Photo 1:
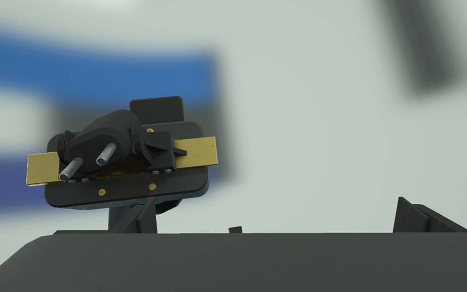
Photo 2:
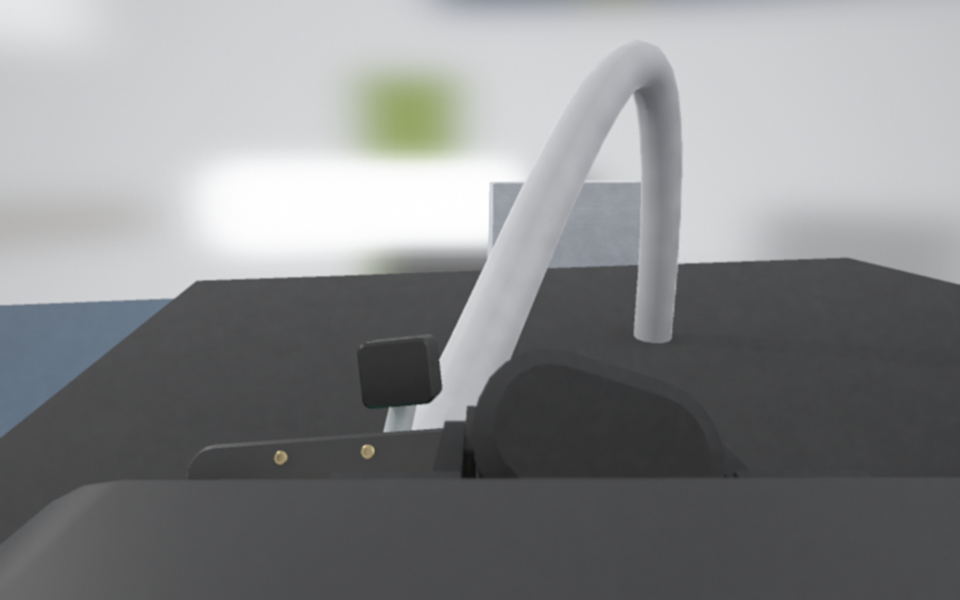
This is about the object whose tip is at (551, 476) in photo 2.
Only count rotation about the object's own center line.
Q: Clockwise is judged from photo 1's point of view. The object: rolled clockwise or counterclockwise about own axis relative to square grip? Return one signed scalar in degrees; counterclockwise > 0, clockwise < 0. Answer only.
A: 19
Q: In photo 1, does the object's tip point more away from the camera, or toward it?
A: Toward
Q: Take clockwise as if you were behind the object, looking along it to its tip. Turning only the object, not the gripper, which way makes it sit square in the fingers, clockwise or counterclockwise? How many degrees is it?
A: 19° counterclockwise
